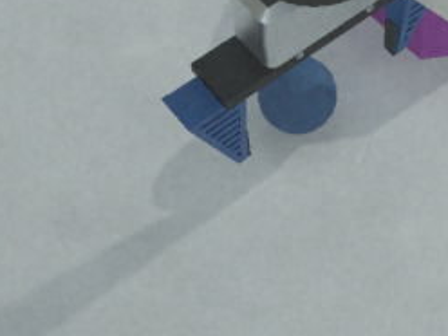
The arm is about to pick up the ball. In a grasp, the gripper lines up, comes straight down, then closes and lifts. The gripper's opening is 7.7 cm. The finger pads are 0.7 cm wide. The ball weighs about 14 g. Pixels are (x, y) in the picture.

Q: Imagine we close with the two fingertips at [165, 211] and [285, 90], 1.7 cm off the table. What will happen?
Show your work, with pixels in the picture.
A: Way in: a finger hits the ball at [291, 69].
Answer: A finger hits the ball on the way in.
